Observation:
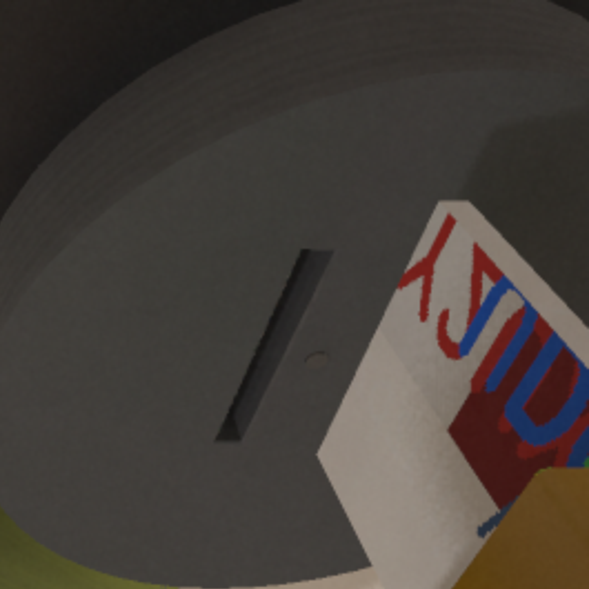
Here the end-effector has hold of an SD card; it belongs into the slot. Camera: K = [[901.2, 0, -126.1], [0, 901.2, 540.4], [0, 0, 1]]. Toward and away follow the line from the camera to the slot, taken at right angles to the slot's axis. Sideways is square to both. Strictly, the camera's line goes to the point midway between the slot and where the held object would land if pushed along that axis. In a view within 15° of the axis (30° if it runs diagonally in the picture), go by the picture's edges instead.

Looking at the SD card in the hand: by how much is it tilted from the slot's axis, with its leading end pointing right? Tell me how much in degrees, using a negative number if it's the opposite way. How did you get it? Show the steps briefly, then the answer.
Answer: Leading end at (382, 341)
20 mm back along its center line: (499, 519)
If it were straight, that would be at (474, 543)
The difference has a component of 30.1 px right
At about 17.78 px/mm, that's 30.1 / 17.78 = 1.7 mm
Its back end leans asin(1.7 / 20) = 5° that way, so its leading end points left
So: -5

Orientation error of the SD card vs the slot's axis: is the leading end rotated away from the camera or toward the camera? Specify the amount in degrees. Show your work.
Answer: If it were straight, the SD card would be seen about 49° from end-on
It's seen about 44° from end-on
Its back end leans 49 - 44 = 5° toward the camera, so its leading end points away from the camera
So: away, 5°

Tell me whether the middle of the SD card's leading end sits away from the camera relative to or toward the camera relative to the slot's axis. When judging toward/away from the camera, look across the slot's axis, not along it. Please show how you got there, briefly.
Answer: Leading end at (382, 341), slot at (268, 358)
Gap along the axis ≈ 10.2 mm
Pushed straight in, it lands at (345, 261)
Its miss has a component of 59.2 px toward the camera
Scale that way ≈ 7.55 px/mm
Offset = 59.2 / 7.55 = 7.8 mm
So: toward
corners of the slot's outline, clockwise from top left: (302, 251), (336, 251), (241, 443), (215, 443)
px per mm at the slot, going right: 11.4
